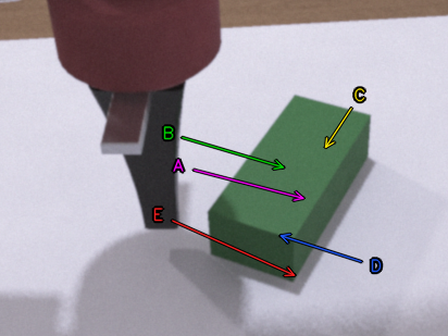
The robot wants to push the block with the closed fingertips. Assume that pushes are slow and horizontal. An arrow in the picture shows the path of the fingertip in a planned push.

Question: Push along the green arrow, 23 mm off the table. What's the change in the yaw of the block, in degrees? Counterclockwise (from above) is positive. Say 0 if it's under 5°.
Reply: 0

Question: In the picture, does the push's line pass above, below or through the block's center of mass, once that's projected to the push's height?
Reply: Through it

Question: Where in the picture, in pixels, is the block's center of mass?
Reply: [294, 181]

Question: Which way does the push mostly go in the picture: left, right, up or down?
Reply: right

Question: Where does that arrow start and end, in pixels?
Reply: From [182, 137] to [283, 167]
